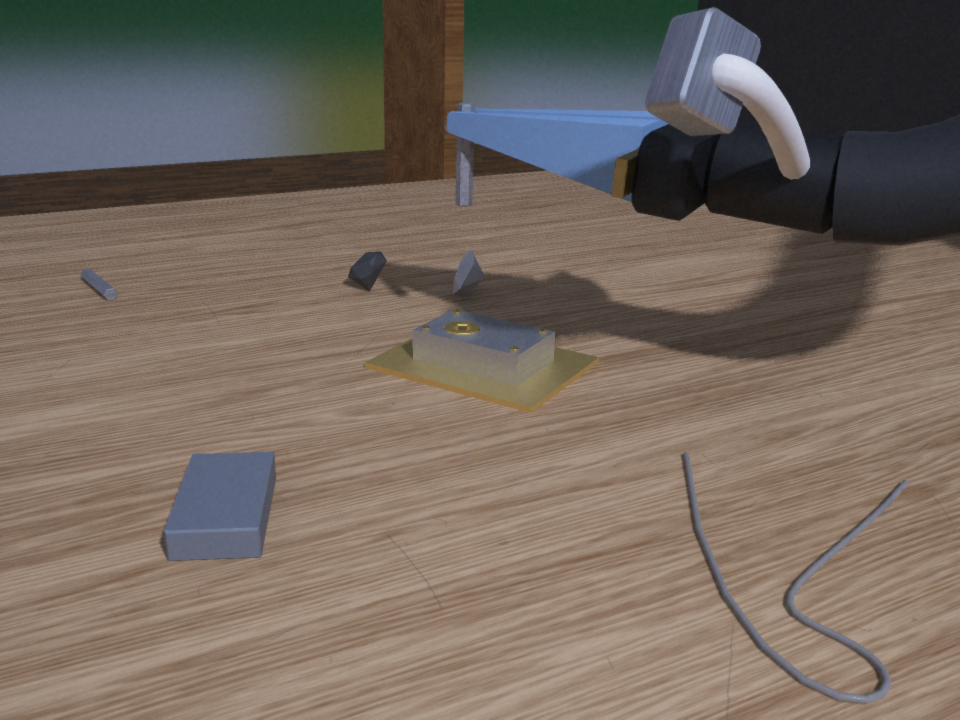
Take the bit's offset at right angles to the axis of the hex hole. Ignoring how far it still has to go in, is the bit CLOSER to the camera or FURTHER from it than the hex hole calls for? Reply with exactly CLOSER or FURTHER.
FURTHER
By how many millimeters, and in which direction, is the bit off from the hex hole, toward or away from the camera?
16.8 mm away from the camera
